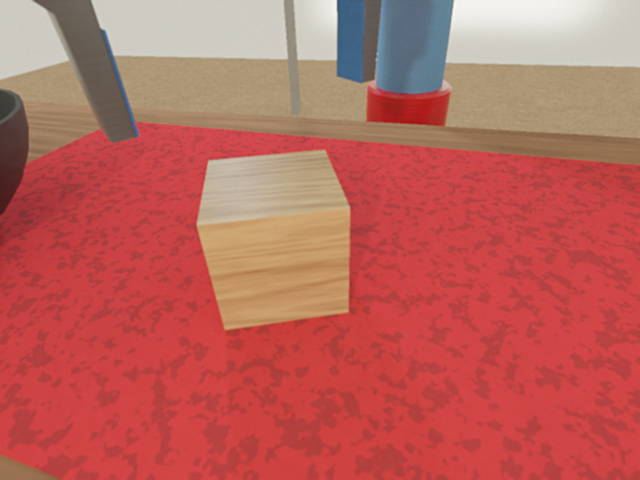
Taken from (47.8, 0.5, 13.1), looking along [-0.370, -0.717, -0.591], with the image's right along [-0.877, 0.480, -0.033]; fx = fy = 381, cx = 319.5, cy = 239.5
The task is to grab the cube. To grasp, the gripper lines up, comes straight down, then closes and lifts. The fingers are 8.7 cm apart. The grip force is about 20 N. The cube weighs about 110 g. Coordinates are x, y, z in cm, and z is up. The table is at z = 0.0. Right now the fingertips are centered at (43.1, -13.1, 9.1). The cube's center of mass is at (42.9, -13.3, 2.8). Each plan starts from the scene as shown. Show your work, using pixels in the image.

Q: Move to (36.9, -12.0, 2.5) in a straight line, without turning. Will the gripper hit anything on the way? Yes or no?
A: Path of the gripper's tip: (256, 101) to (397, 217)
Height above the table: 9.1 cm to 2.5 cm
After 4.8 cm, a finger hits the cube at (263, 212).
Answer: Yes

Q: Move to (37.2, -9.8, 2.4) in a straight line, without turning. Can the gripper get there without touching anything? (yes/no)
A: Path of the gripper's tip: (256, 101) to (420, 243)
Height above the table: 9.1 cm to 2.4 cm
After 5.0 cm, a finger hits the cube at (251, 212).
Answer: no

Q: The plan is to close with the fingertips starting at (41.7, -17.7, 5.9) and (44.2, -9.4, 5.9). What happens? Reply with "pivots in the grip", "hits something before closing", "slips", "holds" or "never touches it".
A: Open fingertips: (259, 136) and (279, 229)
Their height above the table: 5.9 cm
Way in: clear.
Between the pads: nothing. They close 0.3 cm short of it.
Answer: never touches it

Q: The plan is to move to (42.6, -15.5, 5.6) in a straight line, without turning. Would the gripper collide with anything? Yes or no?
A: Path of the gripper's tip: (256, 101) to (259, 163)
Height above the table: 9.1 cm to 5.6 cm
Nothing is in the way.
Answer: No

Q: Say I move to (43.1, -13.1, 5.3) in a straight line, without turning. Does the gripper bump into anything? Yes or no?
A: Path of the gripper's tip: (256, 101) to (268, 192)
Height above the table: 9.1 cm to 5.3 cm
Nothing is in the way.
Answer: No
